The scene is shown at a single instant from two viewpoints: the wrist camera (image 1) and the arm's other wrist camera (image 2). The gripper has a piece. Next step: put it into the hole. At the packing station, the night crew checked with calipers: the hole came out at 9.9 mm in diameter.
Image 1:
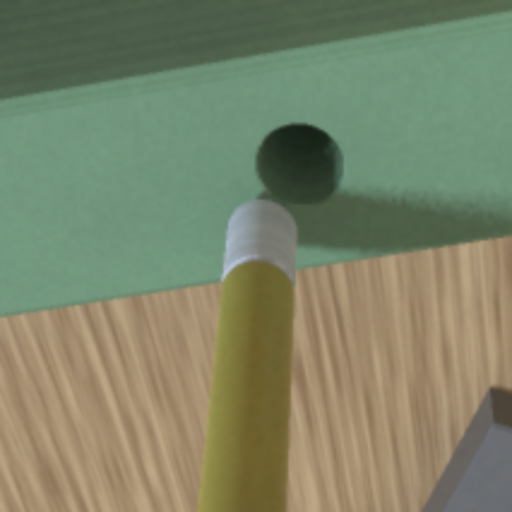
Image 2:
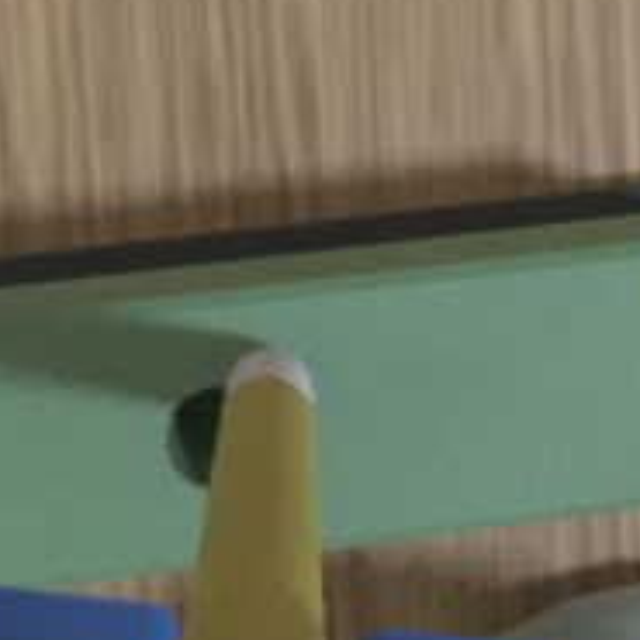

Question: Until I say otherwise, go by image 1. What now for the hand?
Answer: Tilt the piece's back end 2° further from the camera, pivoting on its leading end. Shift the piece 0.37 cm to the right and 0.62 cm nearer to the camera. Then push it straight in.
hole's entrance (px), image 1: (300, 166)
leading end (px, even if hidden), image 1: (262, 227)
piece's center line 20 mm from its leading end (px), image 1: (256, 323)
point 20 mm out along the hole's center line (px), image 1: (295, 263)
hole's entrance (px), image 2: (218, 439)
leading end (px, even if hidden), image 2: (269, 388)
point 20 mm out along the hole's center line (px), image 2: (213, 481)
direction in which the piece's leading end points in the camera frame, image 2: [-0.14, -0.17, 0.98]
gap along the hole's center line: 0.34 cm
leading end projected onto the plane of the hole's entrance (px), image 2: (269, 382)
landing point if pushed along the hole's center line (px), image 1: (264, 211)
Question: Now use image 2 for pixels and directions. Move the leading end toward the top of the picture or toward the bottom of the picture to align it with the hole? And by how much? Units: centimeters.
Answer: down, 0.53 cm
